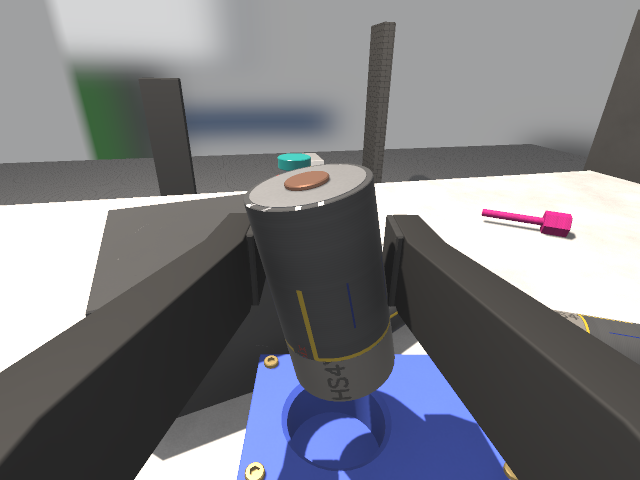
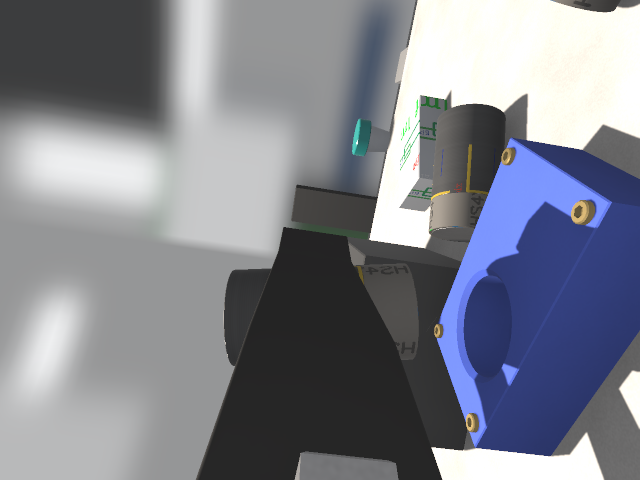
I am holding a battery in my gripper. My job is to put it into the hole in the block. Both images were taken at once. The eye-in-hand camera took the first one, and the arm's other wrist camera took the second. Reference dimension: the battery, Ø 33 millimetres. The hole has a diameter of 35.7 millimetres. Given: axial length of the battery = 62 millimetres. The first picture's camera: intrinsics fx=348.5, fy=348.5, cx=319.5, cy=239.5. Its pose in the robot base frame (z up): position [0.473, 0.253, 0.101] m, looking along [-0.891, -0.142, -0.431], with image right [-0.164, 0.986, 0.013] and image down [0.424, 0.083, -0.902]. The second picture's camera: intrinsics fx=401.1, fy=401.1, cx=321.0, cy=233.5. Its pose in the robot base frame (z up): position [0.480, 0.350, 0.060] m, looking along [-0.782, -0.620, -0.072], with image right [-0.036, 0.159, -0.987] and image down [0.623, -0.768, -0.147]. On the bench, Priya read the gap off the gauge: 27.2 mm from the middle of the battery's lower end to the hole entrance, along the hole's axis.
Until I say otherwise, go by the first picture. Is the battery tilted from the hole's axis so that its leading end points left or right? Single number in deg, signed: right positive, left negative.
11

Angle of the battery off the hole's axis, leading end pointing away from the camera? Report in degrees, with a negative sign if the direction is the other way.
3

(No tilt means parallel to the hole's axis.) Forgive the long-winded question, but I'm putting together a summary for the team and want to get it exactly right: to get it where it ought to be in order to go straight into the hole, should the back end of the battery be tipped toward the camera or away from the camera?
Away

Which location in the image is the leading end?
(344, 358)

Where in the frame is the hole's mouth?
(336, 415)

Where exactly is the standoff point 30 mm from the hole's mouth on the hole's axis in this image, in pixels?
(339, 352)

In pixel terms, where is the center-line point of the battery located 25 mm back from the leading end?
(331, 297)

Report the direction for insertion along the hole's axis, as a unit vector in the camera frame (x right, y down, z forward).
[-0.01, 0.90, 0.43]

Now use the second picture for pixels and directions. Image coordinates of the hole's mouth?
(480, 324)

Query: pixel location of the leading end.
(408, 310)

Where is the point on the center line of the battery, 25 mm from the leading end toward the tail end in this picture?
(336, 313)

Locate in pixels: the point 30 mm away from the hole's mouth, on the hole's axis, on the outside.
(399, 313)

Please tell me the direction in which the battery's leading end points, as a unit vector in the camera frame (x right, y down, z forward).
[1.00, -0.04, 0.00]

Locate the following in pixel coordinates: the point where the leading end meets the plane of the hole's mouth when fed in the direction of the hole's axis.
(482, 320)

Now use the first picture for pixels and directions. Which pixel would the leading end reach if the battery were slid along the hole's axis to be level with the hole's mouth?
(340, 415)

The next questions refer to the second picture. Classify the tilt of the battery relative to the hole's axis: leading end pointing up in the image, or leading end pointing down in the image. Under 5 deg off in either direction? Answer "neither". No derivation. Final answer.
up

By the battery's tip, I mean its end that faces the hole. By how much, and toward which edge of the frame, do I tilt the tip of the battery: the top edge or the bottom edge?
10° toward the bottom edge
